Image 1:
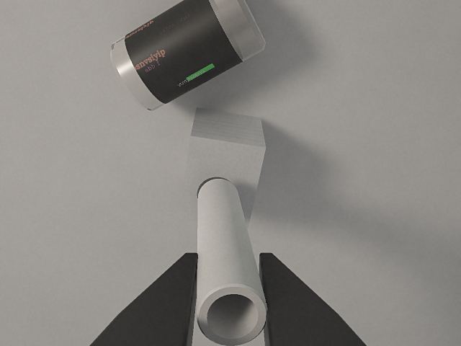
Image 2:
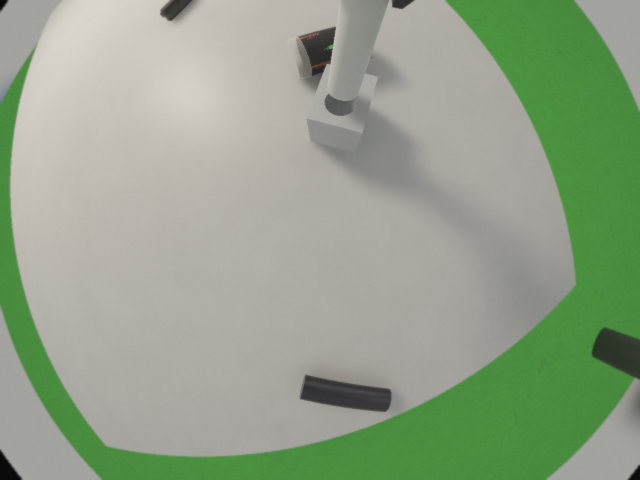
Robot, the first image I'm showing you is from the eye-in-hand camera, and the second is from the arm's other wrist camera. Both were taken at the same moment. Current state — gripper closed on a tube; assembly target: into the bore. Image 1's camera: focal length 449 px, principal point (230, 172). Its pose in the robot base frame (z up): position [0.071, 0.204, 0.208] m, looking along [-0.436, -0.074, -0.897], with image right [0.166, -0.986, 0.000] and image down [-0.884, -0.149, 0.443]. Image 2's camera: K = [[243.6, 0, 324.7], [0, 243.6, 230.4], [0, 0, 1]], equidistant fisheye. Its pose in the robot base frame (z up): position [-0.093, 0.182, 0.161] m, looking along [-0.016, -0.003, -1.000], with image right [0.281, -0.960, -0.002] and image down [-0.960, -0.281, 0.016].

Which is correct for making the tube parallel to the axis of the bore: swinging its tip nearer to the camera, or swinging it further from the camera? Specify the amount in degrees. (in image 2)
10 deg further
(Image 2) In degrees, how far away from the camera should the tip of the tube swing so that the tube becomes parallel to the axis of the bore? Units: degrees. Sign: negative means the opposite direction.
+10
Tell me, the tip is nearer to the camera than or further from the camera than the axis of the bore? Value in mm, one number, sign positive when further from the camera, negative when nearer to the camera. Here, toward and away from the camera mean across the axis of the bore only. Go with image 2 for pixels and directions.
+3.5
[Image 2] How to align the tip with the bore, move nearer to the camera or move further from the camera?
nearer
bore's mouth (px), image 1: (217, 194)
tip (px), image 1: (218, 198)
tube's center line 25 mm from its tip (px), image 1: (221, 221)
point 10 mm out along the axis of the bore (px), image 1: (216, 206)
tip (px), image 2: (343, 89)
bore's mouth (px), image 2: (340, 102)
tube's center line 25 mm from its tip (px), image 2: (351, 55)
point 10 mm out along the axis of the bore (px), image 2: (341, 93)
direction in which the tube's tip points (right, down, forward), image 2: [-0.08, 0.15, 0.99]
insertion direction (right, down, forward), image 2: [0.00, -0.02, 1.00]
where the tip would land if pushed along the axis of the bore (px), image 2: (342, 97)
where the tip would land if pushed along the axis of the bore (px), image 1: (218, 187)
